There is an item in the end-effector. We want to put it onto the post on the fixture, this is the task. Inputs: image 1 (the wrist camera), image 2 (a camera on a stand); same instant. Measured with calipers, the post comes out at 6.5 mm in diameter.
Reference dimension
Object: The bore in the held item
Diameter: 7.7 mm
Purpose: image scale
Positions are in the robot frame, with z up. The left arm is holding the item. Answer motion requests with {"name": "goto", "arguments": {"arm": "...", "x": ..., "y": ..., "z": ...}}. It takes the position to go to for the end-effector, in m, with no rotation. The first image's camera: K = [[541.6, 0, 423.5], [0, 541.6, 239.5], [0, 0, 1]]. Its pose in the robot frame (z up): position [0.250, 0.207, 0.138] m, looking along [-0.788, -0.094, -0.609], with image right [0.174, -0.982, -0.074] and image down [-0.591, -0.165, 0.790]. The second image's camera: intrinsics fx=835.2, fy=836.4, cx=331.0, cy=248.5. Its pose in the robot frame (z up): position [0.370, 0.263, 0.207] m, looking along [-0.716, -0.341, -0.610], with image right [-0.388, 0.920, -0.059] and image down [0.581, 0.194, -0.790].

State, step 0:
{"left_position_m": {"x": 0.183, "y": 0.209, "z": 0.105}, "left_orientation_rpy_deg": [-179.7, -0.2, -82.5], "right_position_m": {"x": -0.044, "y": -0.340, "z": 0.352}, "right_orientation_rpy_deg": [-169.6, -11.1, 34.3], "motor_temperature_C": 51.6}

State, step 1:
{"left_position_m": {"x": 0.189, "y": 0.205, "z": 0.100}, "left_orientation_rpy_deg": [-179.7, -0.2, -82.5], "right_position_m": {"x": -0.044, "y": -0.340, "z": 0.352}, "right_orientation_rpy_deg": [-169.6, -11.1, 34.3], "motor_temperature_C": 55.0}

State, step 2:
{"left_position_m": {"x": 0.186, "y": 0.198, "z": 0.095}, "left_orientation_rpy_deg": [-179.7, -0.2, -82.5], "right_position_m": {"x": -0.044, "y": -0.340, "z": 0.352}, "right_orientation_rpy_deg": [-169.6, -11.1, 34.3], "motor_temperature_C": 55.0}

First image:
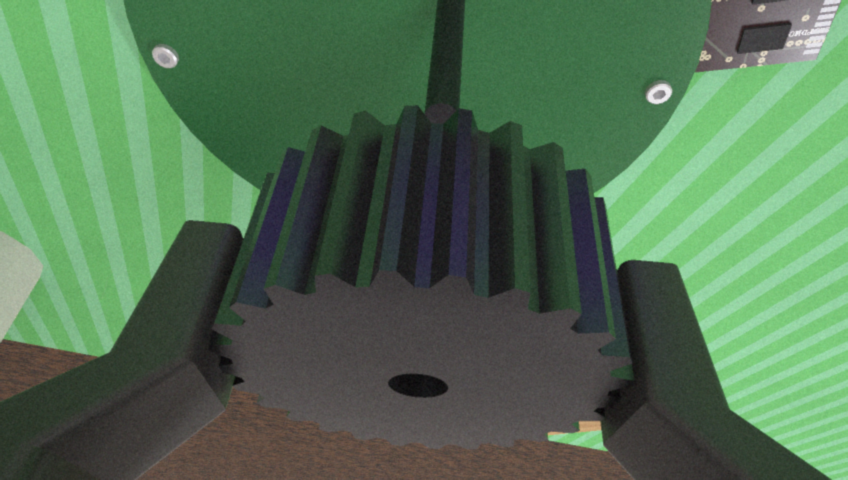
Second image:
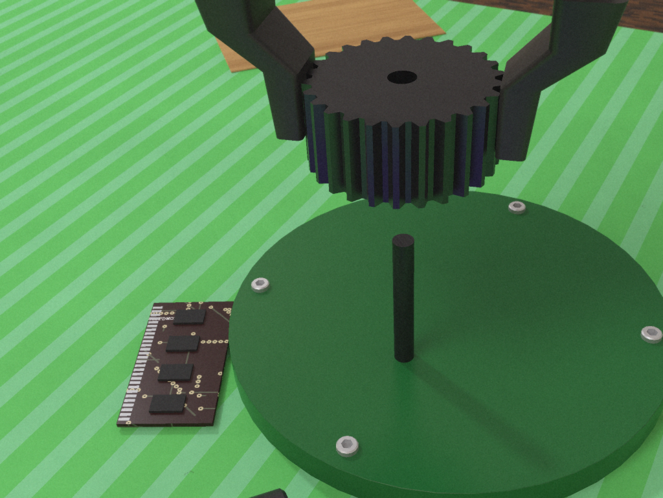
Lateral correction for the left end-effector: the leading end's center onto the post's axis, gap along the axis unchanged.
{"name": "goto", "arguments": {"arm": "left", "x": 0.186, "y": 0.198, "z": 0.095}}
